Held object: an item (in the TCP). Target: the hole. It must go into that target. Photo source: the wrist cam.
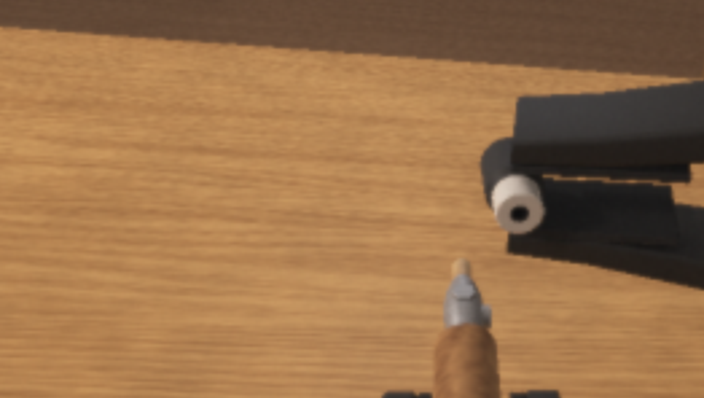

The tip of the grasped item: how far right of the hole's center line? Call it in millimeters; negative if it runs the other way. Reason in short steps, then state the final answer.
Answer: Tip at (461, 264), hole at (519, 214)
Gap along the axis ≈ 14.6 mm
Pushed straight in, it lands at (457, 225)
Its miss has a component of 63.2 px left
Scale that way ≈ 4.71 px/mm
Offset = 63.2 / 4.71 = 13.4 mm
So: -13.4

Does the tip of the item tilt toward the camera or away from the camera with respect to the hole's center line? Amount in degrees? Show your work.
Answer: If it were straight, the item would be seen about 35° from end-on
It's seen about 33° from end-on
Its tail end leans 35 - 33 = 2° toward the camera, so its tip points away from the camera
So: away, 2 deg
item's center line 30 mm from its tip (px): (465, 360)
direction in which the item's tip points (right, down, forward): [-0.02, -0.61, 0.79]
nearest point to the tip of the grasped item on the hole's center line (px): (528, 252)
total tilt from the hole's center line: 3 deg
